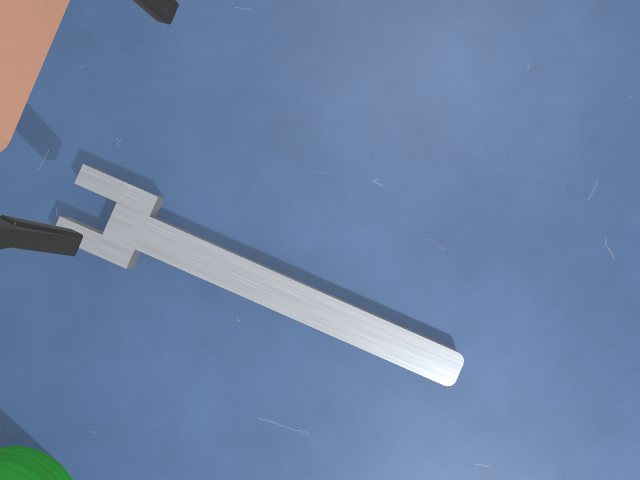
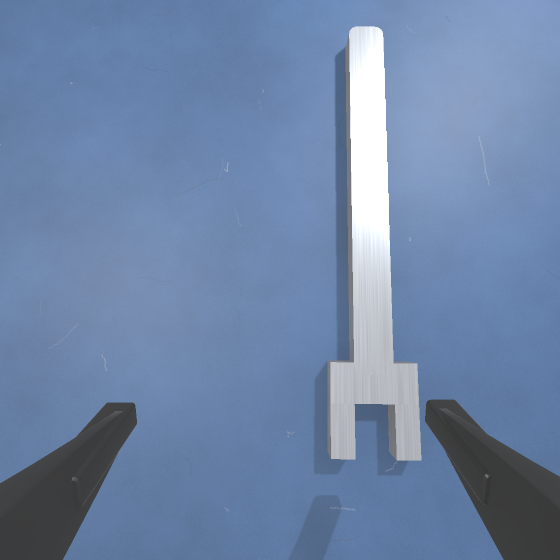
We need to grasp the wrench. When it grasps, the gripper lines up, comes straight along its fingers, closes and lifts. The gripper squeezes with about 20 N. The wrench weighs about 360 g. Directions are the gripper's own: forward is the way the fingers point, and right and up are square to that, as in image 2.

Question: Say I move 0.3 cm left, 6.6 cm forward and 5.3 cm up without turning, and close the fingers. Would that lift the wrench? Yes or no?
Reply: No
